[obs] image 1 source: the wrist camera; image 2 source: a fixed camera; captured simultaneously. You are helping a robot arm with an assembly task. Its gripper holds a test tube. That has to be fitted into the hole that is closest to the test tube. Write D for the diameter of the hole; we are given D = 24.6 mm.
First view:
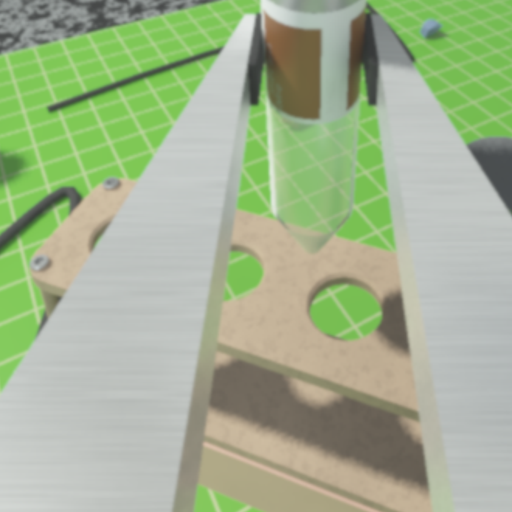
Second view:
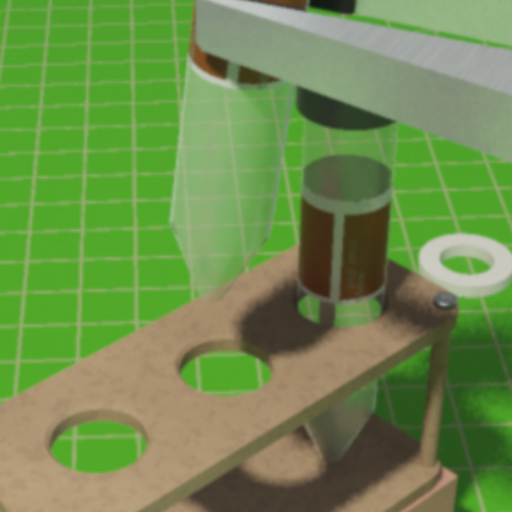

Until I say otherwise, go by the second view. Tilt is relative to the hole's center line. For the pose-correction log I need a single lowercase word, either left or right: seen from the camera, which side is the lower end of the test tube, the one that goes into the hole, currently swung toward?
left
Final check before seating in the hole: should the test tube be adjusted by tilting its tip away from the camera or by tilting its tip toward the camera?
It should be adjusted by tilting its tip 3° toward the camera.
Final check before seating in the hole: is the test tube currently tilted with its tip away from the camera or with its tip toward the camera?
It is tilted with its tip 3° away from the camera.
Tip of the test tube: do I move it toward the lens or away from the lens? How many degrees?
Toward the lens, 3°
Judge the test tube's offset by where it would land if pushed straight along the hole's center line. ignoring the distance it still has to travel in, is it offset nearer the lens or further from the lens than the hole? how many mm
nearer the lens, 10.8 mm
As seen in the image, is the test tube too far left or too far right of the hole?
Too far left
